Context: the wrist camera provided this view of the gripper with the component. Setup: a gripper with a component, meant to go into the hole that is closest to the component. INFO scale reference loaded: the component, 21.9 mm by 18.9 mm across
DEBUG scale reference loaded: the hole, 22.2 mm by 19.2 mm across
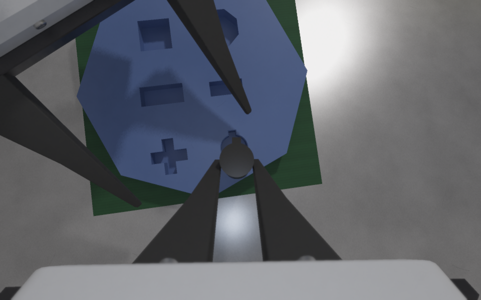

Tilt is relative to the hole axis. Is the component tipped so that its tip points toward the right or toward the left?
Its tip points toward the right.
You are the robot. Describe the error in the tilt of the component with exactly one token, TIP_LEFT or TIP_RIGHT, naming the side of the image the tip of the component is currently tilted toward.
TIP_RIGHT
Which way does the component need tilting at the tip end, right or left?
Left
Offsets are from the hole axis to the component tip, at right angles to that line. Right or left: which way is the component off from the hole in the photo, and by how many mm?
Right, 1.8 mm
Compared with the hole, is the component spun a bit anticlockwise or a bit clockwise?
clockwise
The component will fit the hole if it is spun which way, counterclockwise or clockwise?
counterclockwise
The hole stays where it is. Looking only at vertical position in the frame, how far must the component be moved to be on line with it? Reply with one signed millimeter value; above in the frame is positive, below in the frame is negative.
+12.8 mm
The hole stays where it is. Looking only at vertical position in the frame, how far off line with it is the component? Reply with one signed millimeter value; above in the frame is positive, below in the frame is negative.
-12.8 mm
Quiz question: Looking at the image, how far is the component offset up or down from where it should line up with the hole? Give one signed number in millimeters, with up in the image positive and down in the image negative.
-12.8 mm
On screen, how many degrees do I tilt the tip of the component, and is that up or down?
5°, up
